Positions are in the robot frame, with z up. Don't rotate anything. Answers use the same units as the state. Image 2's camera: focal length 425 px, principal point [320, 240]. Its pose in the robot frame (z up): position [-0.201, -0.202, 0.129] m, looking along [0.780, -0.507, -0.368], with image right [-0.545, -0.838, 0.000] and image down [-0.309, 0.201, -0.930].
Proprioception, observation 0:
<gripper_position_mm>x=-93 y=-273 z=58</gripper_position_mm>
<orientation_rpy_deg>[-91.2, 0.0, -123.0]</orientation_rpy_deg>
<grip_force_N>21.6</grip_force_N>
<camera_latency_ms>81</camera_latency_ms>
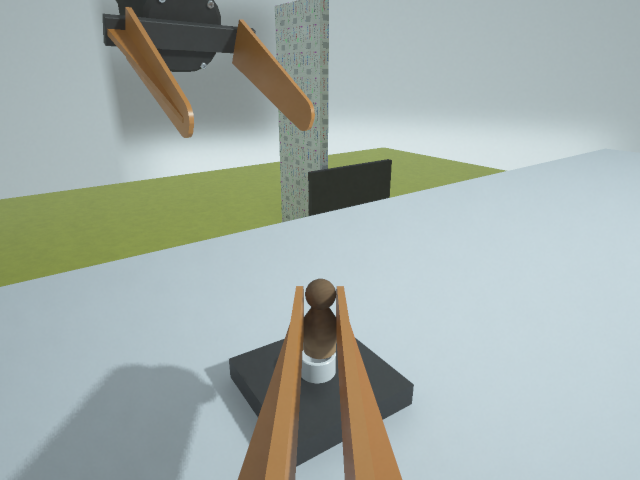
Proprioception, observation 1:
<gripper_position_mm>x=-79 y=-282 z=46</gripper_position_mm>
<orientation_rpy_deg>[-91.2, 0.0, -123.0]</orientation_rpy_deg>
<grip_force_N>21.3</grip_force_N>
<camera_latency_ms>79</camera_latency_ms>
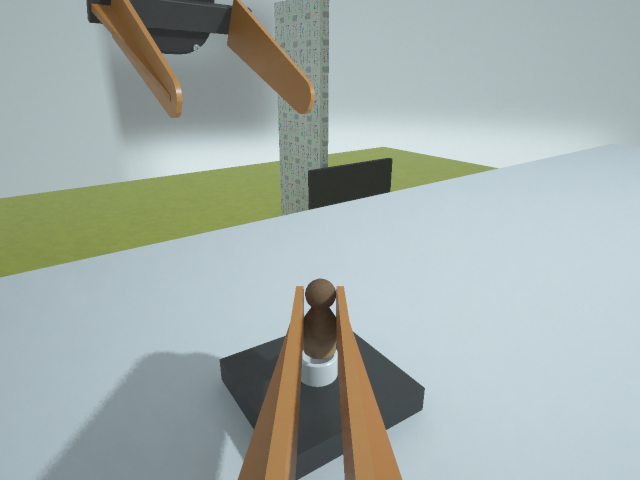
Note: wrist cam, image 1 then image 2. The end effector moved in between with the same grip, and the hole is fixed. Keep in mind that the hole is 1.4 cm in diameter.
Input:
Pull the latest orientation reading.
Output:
[-91.2, 0.0, -123.0]

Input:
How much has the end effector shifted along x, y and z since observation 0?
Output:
x=14 y=-9 z=-12

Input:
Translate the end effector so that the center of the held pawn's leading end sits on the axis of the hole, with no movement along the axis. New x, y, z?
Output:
x=-72 y=-285 z=46
